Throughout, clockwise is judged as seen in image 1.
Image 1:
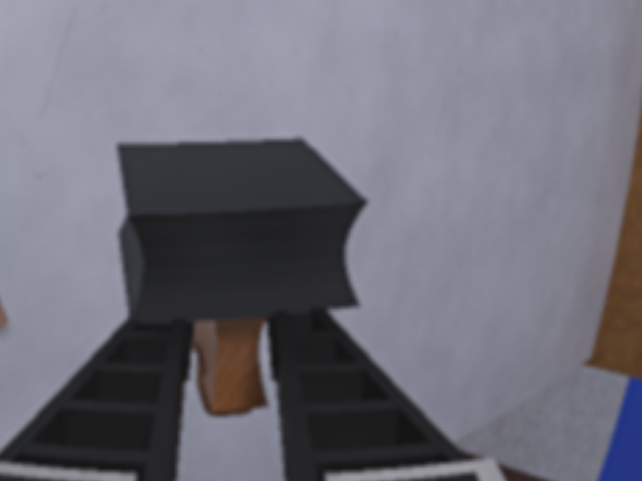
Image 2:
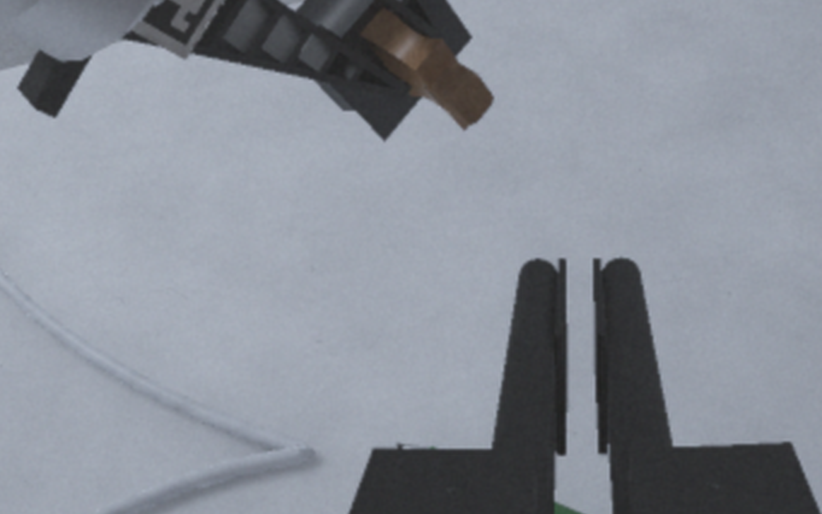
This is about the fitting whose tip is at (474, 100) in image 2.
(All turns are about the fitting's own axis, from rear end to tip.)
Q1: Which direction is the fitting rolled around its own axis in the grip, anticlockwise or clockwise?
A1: Anticlockwise
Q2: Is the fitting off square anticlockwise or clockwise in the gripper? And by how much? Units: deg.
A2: Anticlockwise, 10°
